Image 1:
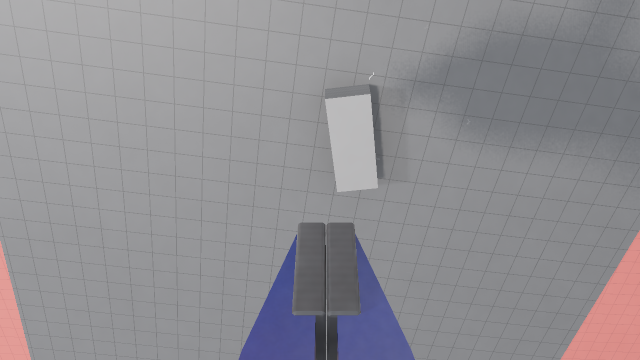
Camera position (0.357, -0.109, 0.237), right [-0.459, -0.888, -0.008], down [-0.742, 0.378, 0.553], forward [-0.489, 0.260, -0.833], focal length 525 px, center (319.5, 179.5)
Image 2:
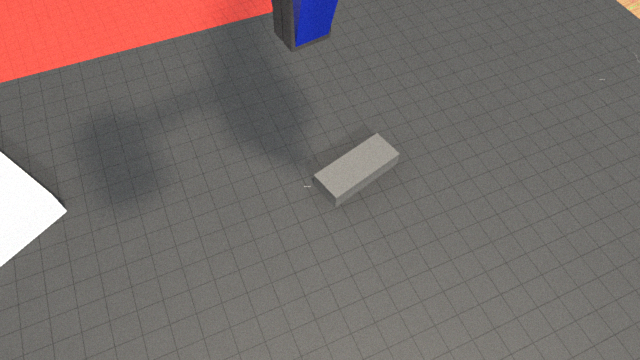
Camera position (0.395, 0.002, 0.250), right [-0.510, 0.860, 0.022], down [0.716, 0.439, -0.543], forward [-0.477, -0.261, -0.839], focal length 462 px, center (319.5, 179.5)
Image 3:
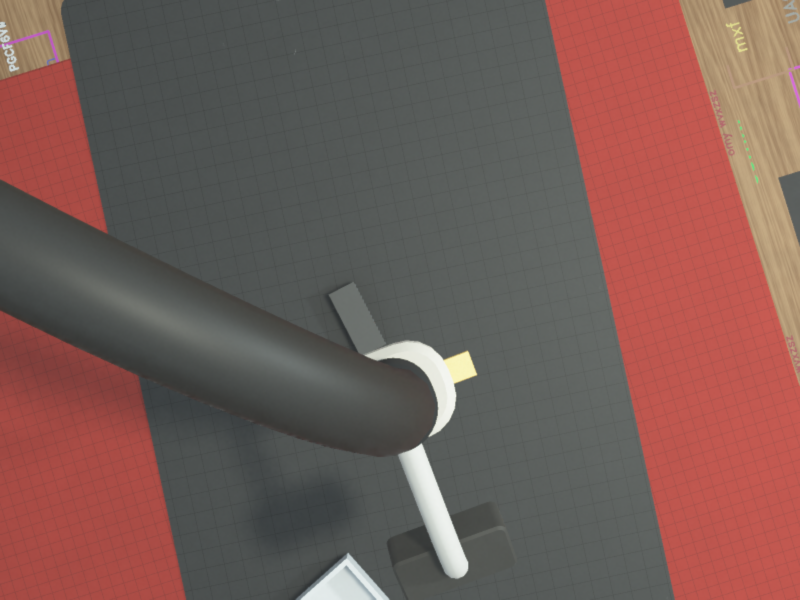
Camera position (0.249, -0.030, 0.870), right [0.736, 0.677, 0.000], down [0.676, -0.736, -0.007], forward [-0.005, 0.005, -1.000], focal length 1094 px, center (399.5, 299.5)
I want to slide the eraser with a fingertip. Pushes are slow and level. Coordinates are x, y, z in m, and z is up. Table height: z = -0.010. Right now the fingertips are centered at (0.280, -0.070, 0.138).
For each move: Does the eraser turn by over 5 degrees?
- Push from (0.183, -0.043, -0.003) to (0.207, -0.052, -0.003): No
